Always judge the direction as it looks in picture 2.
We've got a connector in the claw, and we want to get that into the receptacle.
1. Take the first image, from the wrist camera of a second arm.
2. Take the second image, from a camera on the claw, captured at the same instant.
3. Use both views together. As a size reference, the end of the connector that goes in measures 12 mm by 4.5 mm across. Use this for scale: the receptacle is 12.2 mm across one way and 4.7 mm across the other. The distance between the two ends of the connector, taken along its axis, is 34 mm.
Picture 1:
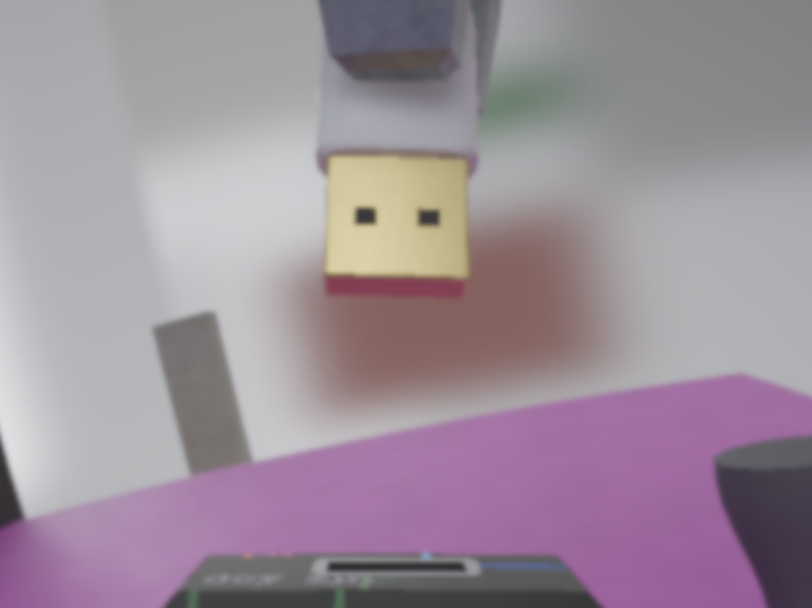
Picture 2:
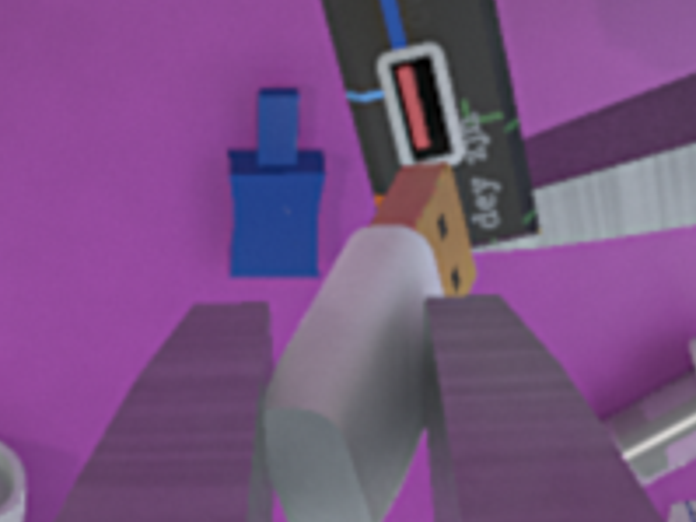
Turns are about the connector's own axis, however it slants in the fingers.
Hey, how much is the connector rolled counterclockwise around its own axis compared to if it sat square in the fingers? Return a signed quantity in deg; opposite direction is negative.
+14

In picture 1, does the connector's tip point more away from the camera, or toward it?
toward

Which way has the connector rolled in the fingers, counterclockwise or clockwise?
counterclockwise
